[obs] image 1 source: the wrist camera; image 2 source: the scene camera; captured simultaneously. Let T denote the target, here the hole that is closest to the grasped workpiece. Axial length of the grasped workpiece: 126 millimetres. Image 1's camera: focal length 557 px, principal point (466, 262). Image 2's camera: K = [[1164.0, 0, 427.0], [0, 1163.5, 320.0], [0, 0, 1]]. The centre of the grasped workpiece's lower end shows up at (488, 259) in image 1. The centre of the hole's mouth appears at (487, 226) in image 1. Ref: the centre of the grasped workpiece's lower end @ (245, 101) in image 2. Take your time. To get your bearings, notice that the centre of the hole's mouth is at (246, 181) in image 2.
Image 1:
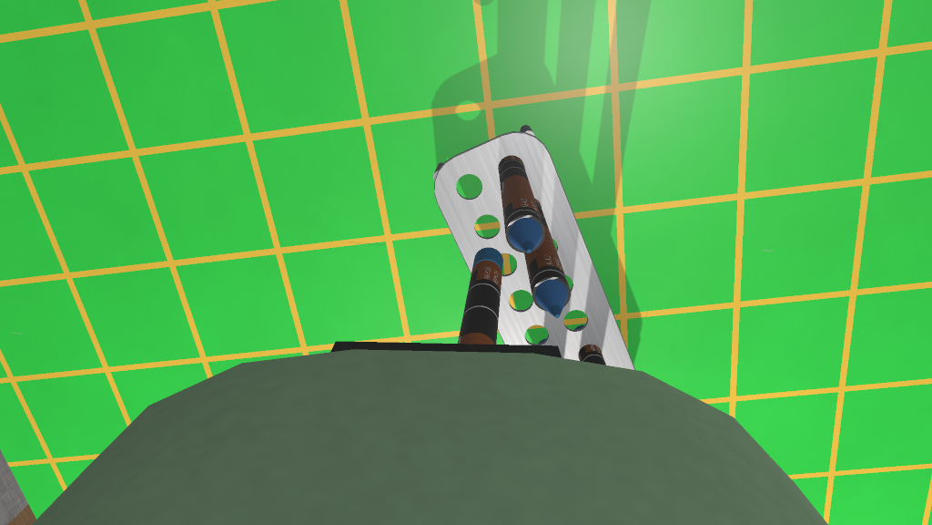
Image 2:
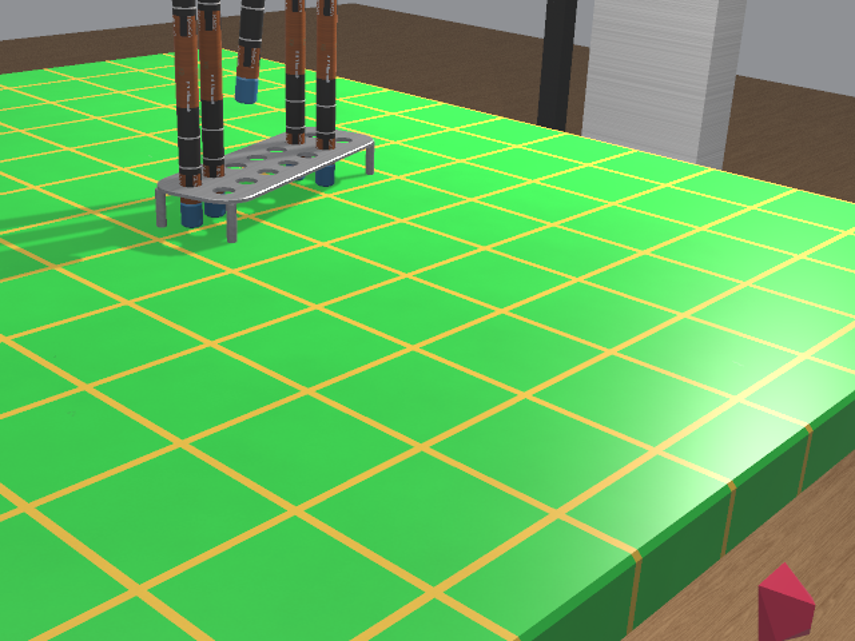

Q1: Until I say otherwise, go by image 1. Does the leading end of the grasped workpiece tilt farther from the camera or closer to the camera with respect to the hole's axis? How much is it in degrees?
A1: Closer, 4 degrees
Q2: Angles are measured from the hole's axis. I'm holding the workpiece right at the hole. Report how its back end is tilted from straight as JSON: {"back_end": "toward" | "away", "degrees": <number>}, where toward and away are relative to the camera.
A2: {"back_end": "away", "degrees": 4}
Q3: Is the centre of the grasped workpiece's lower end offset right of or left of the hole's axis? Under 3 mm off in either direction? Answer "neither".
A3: neither
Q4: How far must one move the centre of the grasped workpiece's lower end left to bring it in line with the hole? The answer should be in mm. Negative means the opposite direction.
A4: 0
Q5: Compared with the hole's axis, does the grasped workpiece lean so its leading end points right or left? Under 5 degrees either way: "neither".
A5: neither
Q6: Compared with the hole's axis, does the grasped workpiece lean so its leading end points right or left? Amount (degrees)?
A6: Right, 4 degrees
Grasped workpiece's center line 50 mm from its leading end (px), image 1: (479, 329)
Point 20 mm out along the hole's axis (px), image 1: (487, 241)
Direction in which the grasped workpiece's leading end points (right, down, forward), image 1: [0.10, -0.42, 0.90]
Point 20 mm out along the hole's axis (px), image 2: (245, 141)
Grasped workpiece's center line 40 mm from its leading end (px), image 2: (251, 18)
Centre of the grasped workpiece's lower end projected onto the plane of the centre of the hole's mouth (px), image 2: (246, 180)
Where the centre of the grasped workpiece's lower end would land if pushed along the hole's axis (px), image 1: (488, 228)
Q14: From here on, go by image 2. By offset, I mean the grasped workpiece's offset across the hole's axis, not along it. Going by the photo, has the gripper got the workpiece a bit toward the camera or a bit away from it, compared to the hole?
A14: A bit away from the camera, 1 mm.
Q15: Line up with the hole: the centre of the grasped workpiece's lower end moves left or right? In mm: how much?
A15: 0 mm
